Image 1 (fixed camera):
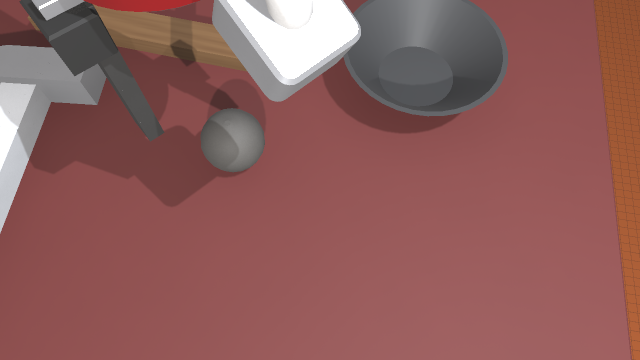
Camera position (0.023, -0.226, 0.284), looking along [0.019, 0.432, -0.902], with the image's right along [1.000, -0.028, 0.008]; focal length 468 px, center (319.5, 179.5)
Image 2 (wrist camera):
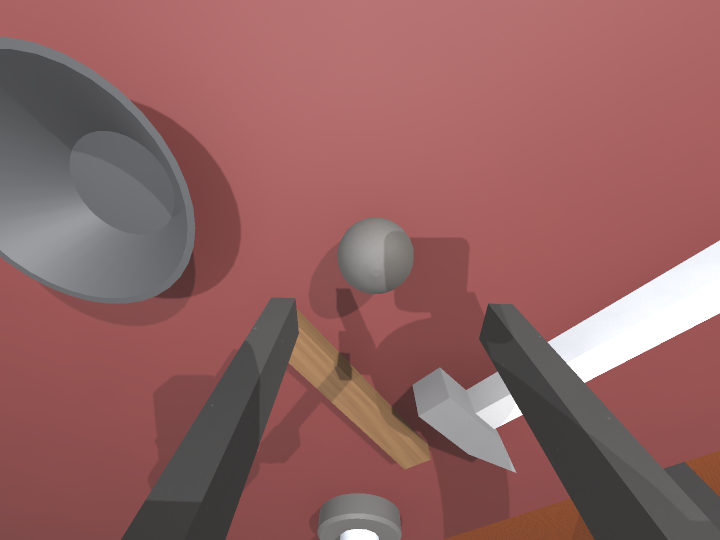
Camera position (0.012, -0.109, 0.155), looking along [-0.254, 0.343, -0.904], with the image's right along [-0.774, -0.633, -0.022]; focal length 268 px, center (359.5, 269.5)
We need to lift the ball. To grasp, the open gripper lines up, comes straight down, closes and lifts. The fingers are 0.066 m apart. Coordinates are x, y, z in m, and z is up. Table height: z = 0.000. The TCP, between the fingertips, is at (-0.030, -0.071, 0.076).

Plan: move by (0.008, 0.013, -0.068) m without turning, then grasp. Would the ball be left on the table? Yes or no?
No

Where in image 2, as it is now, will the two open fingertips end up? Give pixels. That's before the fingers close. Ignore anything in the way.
(301, 256) and (412, 258)

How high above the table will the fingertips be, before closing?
0.008 m
